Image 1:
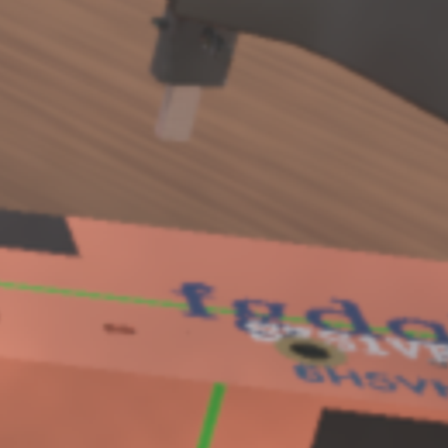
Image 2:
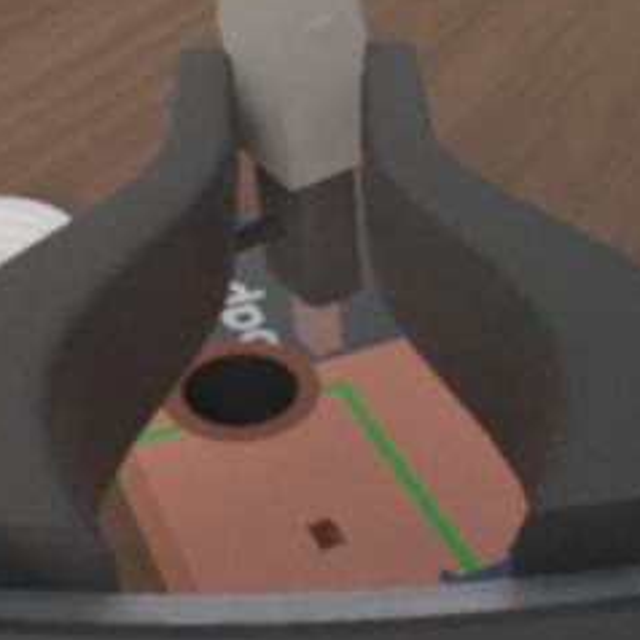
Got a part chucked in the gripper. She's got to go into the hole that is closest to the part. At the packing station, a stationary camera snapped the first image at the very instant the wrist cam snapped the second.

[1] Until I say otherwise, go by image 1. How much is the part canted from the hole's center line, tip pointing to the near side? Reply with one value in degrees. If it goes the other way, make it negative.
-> -2.5

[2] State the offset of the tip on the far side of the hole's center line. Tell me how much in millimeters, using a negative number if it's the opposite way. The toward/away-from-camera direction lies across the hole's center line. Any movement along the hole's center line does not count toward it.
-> -0.1

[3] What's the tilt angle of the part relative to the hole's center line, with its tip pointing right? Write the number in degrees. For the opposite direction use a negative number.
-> -0.7

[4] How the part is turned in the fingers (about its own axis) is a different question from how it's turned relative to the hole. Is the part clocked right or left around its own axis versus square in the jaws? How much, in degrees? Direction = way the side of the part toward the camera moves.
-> right, 30.5°

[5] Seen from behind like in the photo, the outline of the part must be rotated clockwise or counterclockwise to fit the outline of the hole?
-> clockwise

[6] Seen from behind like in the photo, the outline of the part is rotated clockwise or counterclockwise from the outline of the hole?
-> counterclockwise
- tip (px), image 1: (171, 136)
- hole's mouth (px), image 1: (119, 328)
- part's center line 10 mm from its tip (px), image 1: (189, 66)
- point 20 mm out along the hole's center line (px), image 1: (153, 194)
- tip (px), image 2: (318, 342)
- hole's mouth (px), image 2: (326, 533)
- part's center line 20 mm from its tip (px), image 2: (303, 173)
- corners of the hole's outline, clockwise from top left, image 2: (305, 524), (331, 516), (347, 542), (321, 550)
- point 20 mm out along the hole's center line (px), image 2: (321, 403)
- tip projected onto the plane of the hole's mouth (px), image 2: (325, 536)
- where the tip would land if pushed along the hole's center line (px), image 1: (122, 329)

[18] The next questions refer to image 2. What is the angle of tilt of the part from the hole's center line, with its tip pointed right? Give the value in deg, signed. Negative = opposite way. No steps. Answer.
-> +2.4

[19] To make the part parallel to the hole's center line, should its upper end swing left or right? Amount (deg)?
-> right, 2.4°

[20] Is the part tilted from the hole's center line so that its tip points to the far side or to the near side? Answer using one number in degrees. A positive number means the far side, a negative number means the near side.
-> +1.0

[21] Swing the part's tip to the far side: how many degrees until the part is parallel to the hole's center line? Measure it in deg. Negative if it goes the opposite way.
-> -1.0
